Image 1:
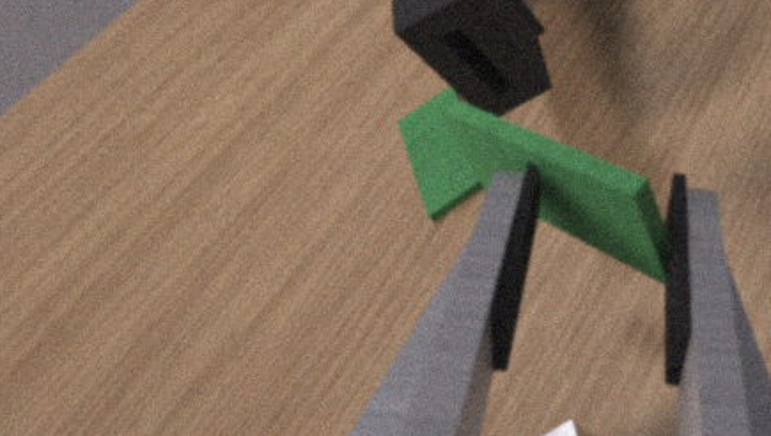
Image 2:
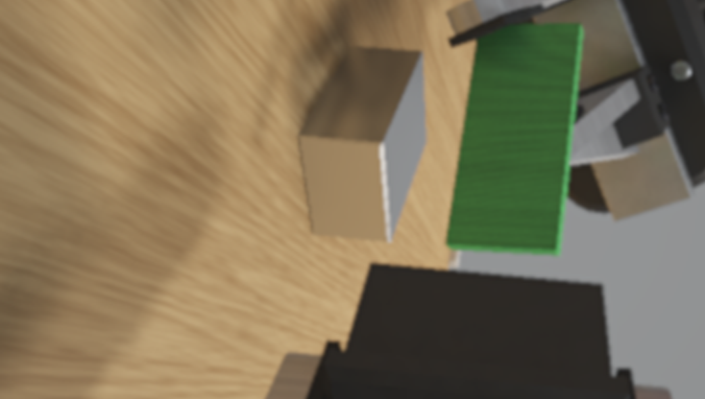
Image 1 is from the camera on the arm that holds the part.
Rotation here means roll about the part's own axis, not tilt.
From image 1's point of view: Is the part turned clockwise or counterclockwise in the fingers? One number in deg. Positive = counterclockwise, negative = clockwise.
32
